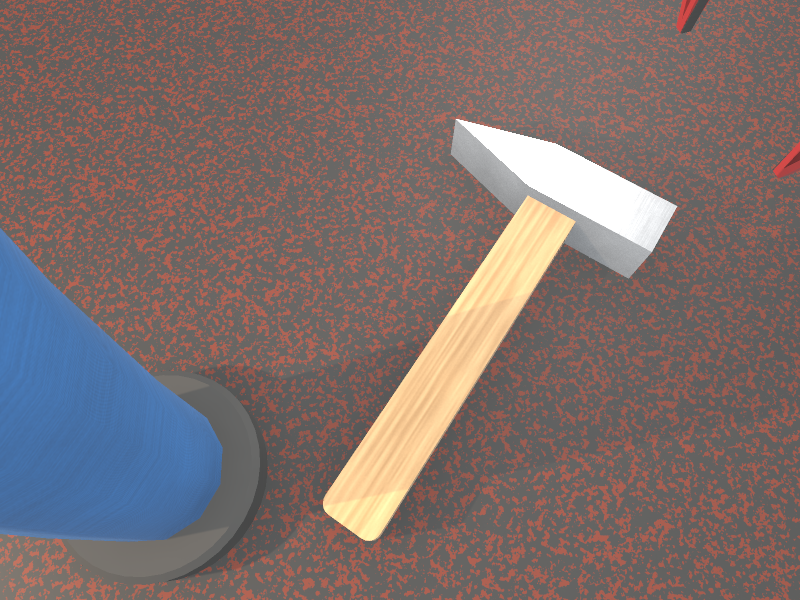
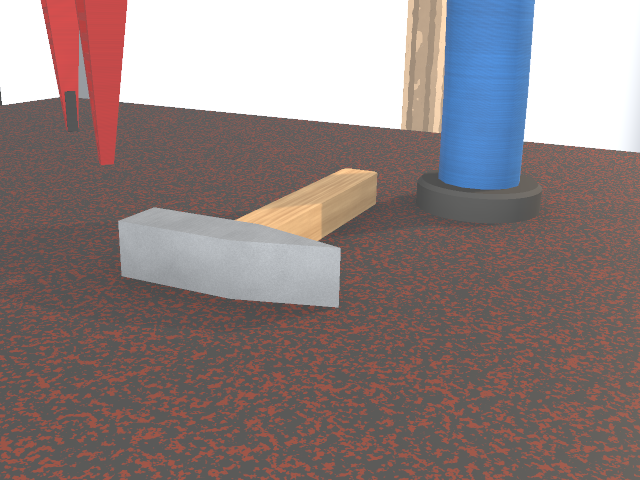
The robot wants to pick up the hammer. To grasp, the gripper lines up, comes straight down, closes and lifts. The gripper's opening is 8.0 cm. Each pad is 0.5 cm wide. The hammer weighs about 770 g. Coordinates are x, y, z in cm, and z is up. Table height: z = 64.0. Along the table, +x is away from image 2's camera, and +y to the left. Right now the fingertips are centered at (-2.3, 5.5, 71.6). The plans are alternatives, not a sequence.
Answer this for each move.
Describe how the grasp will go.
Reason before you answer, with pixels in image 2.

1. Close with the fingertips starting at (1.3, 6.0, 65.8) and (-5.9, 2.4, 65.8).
Open fingertips: (104, 241) and (141, 292)
Their height above the table: 1.8 cm
Way in: clear.
Between the pads: nothing. They close 0.3 cm to the side of it.
Answer: The fingers miss it, and close on air.

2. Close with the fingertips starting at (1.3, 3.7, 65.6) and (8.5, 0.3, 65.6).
Open fingertips: (147, 245) and (226, 210)
Their height above the table: 1.6 cm
Way in: a finger hits the hammer at (149, 220).
Answer: A finger hits the hammer on the way in.
